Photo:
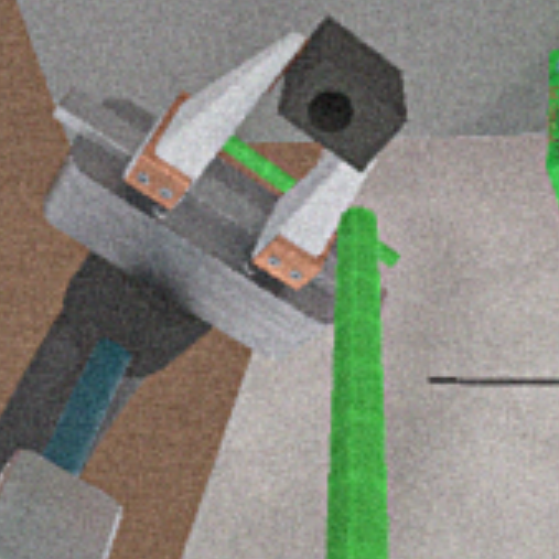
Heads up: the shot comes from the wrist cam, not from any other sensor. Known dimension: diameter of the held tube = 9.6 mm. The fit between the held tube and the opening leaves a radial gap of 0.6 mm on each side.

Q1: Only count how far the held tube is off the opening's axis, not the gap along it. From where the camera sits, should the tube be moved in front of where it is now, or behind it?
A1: in front
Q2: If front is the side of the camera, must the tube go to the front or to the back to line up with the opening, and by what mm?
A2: To the front, 28.2 mm.
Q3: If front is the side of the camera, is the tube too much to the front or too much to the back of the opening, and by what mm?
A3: Too much to the back, 28.2 mm.
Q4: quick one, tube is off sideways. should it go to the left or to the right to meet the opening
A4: to the left
